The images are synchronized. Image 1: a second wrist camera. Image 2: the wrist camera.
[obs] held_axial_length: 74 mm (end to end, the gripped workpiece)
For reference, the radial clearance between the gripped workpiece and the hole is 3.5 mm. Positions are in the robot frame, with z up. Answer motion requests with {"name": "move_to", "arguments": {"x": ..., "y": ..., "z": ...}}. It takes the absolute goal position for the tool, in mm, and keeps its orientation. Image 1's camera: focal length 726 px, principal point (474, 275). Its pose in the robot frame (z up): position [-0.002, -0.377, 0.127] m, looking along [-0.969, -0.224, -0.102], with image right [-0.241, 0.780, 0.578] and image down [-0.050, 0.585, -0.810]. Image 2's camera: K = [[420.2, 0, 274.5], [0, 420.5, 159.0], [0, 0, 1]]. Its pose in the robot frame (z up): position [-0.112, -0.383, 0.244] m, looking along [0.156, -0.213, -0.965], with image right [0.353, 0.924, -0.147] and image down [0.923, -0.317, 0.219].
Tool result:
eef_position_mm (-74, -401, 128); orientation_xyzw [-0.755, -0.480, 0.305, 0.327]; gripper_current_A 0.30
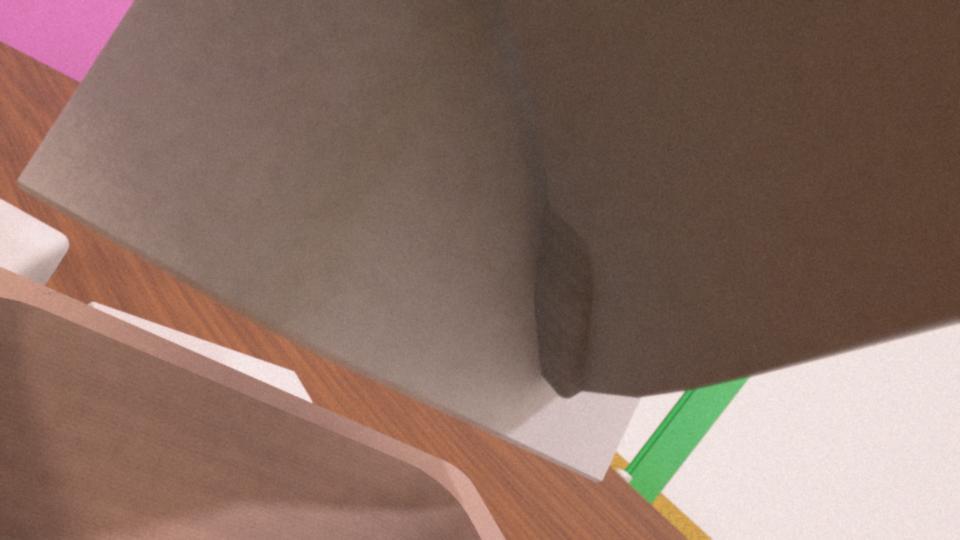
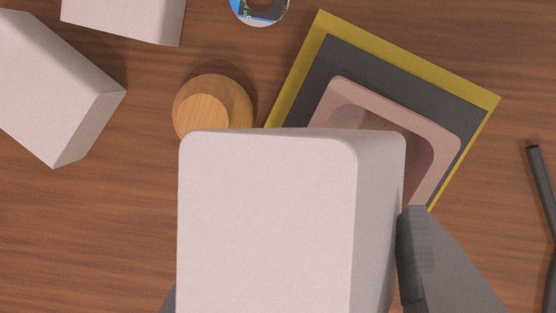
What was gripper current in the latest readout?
0.30 A

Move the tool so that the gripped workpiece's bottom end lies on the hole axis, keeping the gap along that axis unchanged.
{"name": "move_to", "arguments": {"x": -74, "y": -401, "z": 128}}

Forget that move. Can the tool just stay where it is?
{"name": "move_to", "arguments": {"x": -74, "y": -401, "z": 128}}
